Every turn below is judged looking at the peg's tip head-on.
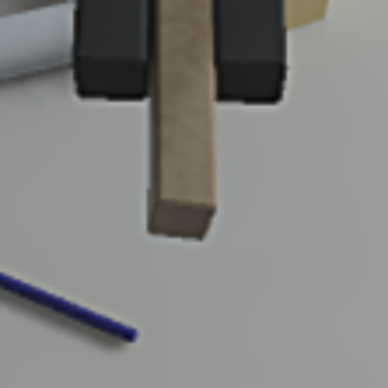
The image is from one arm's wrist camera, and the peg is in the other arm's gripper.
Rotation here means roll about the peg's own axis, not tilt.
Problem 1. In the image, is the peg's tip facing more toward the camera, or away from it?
Toward
